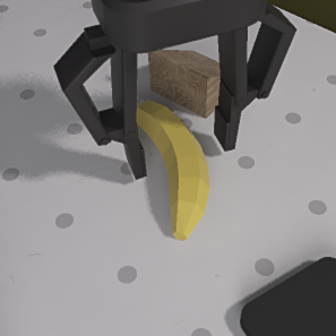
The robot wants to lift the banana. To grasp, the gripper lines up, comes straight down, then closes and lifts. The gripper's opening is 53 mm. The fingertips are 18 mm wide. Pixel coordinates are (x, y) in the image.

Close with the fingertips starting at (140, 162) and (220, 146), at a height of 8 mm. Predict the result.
It's held firmly, and lifts cleanly.
